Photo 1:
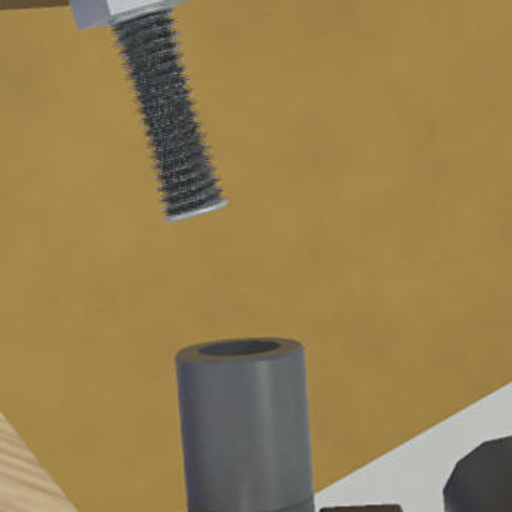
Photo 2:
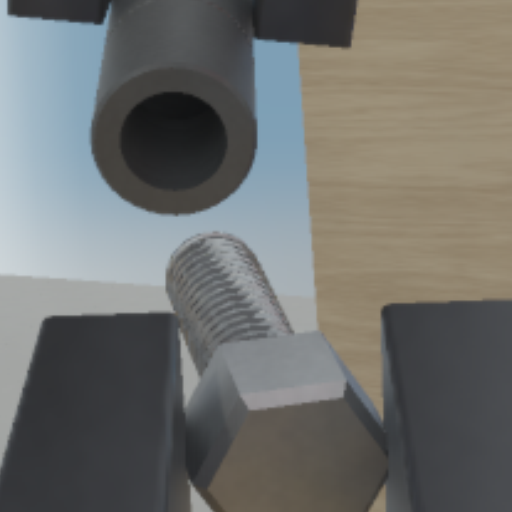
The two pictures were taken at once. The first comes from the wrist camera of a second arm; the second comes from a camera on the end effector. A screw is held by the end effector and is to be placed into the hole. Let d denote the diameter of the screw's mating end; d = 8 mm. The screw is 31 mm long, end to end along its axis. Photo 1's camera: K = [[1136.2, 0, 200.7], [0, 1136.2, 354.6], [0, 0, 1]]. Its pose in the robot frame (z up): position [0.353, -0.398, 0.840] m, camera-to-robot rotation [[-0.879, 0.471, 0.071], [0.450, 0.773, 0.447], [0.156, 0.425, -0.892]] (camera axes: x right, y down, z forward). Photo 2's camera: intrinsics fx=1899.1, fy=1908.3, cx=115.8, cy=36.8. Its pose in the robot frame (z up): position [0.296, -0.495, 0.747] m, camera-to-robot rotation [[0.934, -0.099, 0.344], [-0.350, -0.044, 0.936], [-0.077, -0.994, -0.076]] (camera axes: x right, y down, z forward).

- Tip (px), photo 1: (196, 212)
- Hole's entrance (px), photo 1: (239, 348)
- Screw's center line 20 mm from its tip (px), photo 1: (147, 40)
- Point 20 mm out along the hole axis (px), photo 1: (226, 170)
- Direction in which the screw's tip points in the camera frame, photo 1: [0.27, 0.94, 0.21]
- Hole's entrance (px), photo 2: (173, 141)
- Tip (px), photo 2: (210, 273)
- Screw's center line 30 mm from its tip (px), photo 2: (296, 468)
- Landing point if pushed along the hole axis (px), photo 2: (211, 192)
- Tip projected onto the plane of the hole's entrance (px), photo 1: (206, 343)
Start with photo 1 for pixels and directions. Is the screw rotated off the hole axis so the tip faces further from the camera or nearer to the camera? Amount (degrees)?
Further, 3°
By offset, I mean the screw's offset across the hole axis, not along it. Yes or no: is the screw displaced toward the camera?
No
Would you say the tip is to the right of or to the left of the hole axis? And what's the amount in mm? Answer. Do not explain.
Left, 3.7 mm
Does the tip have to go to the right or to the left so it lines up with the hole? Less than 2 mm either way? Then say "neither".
Right
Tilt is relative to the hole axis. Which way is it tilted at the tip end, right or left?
right
